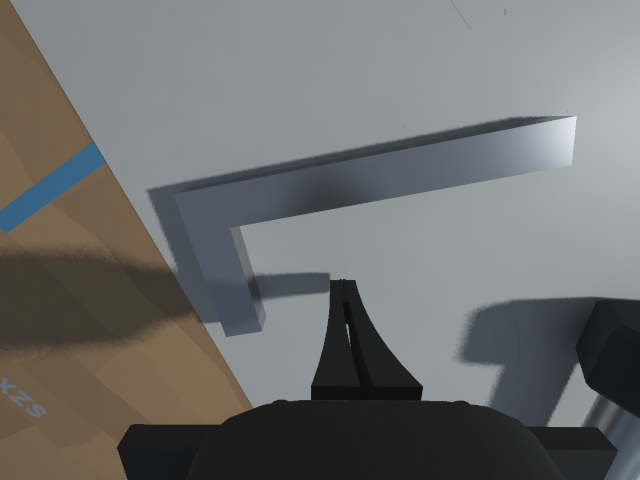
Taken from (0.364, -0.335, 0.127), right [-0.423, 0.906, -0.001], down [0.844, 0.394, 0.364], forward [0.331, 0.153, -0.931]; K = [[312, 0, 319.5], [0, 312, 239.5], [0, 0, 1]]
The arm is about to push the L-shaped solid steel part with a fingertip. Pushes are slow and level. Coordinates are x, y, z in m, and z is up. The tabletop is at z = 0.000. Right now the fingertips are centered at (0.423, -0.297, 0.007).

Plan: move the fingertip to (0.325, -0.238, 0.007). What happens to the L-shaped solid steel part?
It slides along with almost no turn.

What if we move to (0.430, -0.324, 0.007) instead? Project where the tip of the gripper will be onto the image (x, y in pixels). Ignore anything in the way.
(279, 277)

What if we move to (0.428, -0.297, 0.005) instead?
(337, 293)

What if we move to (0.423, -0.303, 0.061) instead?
(336, 382)
